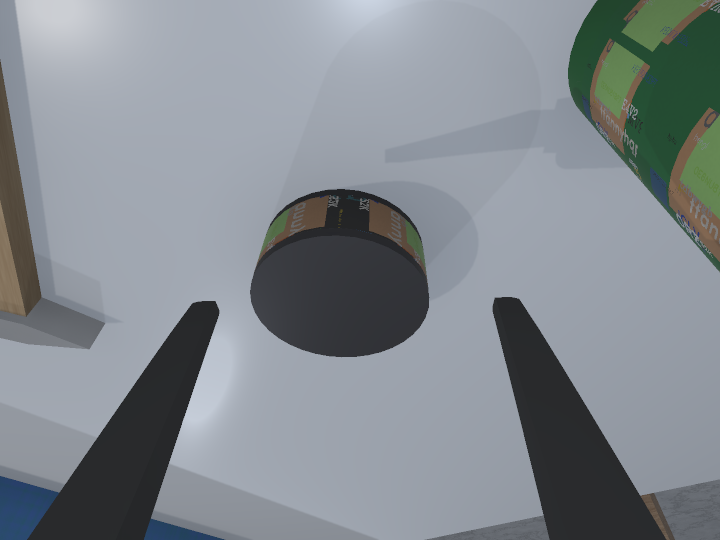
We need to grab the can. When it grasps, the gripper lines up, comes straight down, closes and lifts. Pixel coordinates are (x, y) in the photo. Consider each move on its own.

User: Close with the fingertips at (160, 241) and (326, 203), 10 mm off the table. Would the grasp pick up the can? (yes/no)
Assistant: no

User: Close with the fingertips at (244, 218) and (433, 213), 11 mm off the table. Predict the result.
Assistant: It slips out as the fingers close.
